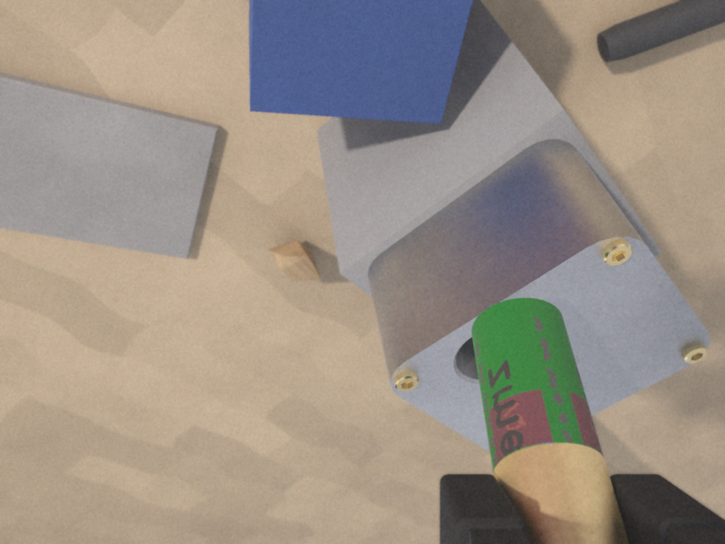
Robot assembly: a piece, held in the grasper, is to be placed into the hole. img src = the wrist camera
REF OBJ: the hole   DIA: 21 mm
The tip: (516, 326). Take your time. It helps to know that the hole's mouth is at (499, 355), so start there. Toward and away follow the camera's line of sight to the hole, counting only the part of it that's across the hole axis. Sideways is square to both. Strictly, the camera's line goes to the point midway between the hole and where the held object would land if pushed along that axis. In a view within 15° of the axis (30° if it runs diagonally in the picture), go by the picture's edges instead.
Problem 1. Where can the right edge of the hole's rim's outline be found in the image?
(542, 340)

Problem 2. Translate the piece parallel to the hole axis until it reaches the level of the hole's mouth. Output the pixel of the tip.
(502, 293)

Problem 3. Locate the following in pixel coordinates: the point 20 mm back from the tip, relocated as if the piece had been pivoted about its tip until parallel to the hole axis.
(552, 409)

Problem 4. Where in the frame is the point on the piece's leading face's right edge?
(562, 315)

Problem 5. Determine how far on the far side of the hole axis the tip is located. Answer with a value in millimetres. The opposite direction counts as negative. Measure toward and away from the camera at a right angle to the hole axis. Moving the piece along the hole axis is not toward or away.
-21

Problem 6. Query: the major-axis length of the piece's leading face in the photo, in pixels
92

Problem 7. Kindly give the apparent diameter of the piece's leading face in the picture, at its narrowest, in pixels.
55

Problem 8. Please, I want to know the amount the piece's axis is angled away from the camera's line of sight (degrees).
52

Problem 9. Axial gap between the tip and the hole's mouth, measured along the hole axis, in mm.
9 mm

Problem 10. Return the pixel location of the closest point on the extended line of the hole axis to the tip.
(512, 387)

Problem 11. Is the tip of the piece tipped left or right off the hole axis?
Right

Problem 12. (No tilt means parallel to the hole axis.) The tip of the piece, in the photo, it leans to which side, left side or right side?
right
